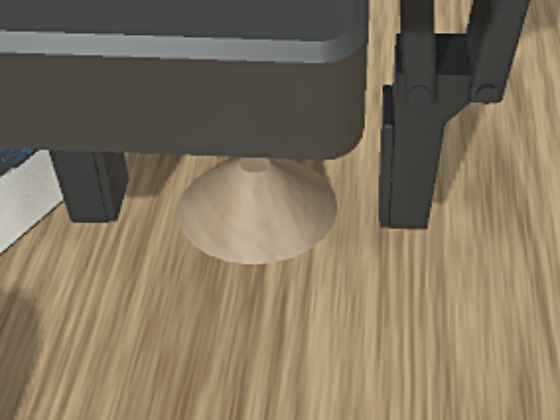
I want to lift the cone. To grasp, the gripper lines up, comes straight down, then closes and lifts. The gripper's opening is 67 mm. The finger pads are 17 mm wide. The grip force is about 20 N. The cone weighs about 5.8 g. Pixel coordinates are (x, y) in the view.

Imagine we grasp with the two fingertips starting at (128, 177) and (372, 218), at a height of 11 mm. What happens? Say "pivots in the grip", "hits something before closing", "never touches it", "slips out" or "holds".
slips out
